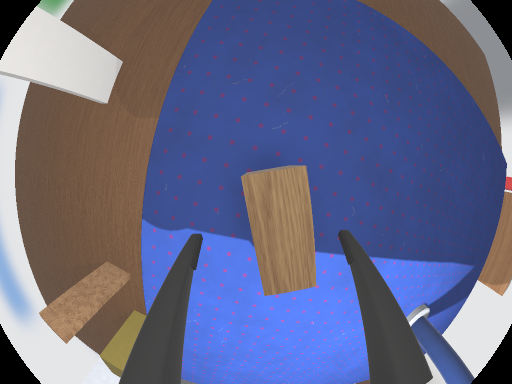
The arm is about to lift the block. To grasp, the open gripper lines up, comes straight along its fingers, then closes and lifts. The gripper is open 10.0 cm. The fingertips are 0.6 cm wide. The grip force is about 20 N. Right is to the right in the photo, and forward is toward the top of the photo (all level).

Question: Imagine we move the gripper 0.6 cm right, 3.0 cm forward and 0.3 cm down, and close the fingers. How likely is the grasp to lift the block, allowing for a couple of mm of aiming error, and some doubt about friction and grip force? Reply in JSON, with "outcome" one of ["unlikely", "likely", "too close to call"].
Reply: {"outcome": "too close to call"}

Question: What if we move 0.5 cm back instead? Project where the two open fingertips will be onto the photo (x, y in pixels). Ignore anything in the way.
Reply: (202, 241) and (337, 238)

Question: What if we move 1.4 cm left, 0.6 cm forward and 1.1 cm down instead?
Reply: (188, 222) and (317, 220)

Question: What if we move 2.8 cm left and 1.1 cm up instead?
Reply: (161, 238) and (307, 240)

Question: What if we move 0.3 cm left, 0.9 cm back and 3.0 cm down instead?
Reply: (209, 232) and (321, 230)

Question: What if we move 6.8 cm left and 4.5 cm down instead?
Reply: (154, 215) and (248, 217)

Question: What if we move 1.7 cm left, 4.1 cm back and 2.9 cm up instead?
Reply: (176, 301) and (321, 303)

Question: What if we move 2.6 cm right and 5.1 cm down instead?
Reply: (243, 216) and (340, 213)

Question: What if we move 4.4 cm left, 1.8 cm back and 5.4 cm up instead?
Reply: (115, 288) and (291, 309)
